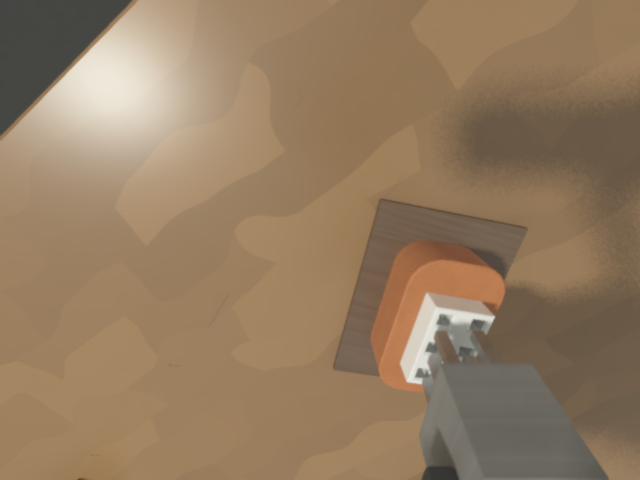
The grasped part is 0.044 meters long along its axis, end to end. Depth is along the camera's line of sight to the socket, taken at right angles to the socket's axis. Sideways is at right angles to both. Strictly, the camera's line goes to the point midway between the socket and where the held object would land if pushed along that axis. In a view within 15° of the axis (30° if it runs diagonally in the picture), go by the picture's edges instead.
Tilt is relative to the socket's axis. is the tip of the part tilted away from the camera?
no
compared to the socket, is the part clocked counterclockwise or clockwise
counterclockwise
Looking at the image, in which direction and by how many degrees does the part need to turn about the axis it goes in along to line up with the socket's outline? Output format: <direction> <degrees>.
clockwise 12
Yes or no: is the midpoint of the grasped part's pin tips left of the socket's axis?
Yes
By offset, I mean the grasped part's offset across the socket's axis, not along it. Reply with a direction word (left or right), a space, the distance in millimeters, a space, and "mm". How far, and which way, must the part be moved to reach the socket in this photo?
right 1.1 mm
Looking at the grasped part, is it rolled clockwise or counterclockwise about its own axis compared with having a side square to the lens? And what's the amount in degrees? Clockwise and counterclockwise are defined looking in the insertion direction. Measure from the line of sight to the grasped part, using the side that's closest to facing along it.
Clockwise, 26 degrees
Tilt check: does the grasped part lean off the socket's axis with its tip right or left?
Right
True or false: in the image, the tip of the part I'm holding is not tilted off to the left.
True
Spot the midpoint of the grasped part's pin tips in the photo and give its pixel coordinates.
[450, 358]
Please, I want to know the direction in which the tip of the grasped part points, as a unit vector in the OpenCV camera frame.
[0.00, -0.51, 0.86]
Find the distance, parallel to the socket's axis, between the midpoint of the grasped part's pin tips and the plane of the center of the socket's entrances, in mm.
3.5 mm
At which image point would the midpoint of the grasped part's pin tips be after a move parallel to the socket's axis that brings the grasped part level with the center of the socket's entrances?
[446, 351]
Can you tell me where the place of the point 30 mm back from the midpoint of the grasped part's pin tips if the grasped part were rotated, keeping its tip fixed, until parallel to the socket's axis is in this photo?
[498, 441]
